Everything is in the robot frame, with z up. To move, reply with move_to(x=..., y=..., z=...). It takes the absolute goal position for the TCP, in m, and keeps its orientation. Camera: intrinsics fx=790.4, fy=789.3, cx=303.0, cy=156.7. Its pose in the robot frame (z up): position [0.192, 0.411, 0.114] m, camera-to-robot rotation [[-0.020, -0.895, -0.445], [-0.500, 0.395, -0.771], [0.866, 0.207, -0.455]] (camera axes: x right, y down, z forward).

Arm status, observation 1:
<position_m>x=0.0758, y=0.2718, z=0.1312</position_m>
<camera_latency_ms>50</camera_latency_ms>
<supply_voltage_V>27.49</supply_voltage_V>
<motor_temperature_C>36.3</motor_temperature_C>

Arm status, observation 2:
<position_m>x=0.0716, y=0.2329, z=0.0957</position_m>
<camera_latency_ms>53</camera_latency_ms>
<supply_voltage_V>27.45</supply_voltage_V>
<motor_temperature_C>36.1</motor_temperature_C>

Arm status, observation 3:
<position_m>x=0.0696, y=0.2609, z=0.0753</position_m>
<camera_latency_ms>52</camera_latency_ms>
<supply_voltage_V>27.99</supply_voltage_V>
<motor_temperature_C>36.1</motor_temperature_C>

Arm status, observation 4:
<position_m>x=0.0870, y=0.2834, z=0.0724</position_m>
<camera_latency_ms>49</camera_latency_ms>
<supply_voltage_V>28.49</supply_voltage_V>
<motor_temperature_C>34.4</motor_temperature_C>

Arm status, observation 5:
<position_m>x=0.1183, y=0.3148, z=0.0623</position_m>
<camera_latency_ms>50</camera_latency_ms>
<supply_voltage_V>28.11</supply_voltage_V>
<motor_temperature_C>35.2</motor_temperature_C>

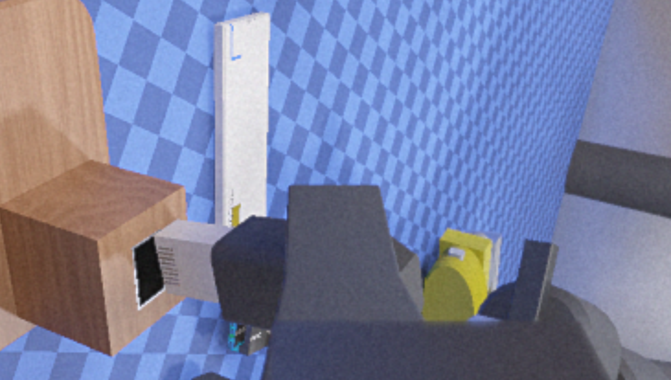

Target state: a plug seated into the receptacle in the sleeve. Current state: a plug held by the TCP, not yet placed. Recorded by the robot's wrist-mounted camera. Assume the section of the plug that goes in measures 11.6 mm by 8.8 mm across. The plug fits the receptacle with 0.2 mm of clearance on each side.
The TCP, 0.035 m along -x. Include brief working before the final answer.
Now at x=0.1183, y=0.3148, z=0.0623
Move by x=-0.0350, y=0.0000, z=0.0000
x: 0.1183 - 0.0350 = 0.0833
y: 0.3148 + 0.0000 = 0.3148
z: 0.0623 + 0.0000 = 0.0623
So: move_to(x=0.0833, y=0.3148, z=0.0623)
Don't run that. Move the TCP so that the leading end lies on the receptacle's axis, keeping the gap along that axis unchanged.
move_to(x=0.1180, y=0.3196, z=0.0623)
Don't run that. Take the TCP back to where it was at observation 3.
move_to(x=0.0696, y=0.2609, z=0.0753)
